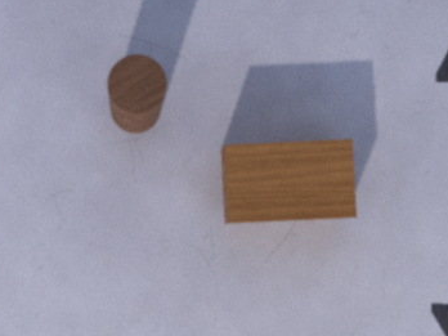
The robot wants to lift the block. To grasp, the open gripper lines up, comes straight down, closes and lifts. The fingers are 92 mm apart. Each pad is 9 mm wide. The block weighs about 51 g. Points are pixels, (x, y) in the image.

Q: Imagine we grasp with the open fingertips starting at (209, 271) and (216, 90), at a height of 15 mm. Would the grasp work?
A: No
